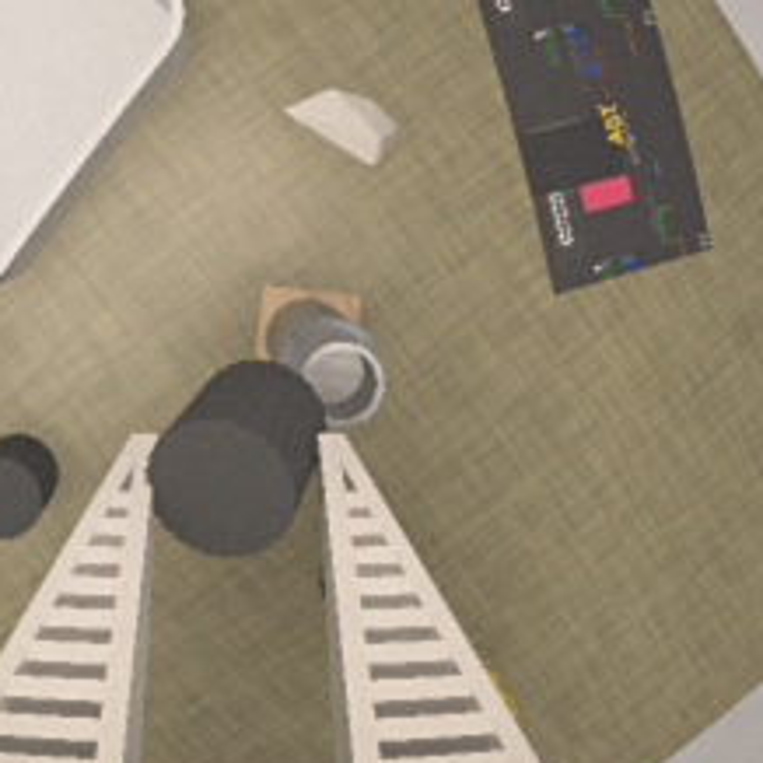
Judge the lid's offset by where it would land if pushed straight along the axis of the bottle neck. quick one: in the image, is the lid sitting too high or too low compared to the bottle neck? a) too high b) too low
b
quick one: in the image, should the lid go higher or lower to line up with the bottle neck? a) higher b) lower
a
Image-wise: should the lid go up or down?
Up
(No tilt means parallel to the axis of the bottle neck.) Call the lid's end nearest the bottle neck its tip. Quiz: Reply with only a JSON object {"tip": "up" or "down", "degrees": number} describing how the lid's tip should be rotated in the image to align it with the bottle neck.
{"tip": "down", "degrees": 11}
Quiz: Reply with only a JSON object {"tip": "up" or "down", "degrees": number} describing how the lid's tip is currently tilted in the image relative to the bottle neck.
{"tip": "up", "degrees": 11}
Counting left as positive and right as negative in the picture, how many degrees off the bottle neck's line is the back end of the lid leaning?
16°
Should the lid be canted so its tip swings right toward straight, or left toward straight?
Left
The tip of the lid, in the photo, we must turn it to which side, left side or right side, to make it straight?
left
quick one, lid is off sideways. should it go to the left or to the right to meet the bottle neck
to the right
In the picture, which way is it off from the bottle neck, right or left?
left
